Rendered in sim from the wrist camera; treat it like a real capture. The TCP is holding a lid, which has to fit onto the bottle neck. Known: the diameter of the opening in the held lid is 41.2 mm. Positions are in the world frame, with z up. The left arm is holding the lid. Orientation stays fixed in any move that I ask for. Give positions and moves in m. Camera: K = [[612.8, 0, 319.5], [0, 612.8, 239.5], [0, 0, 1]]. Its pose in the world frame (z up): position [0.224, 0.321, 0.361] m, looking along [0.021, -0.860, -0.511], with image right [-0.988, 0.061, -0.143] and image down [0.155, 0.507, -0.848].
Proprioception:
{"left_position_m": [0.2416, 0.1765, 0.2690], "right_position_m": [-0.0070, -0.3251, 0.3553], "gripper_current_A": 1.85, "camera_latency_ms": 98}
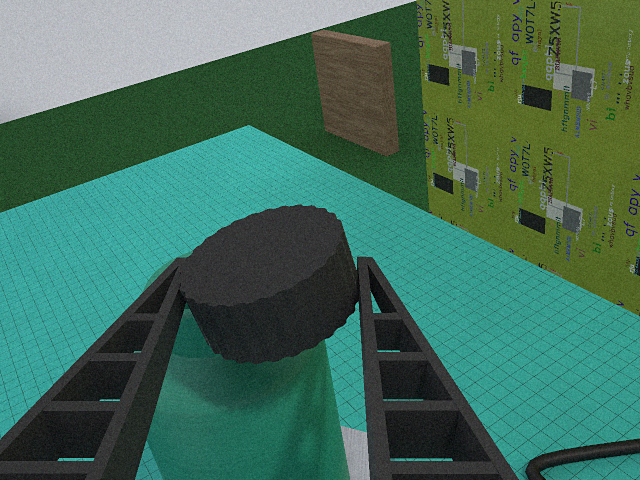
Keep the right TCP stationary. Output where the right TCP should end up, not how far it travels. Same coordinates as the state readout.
[-0.0070, -0.3251, 0.3553]

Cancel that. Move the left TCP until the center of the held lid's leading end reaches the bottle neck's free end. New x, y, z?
[0.2678, 0.1475, 0.2633]
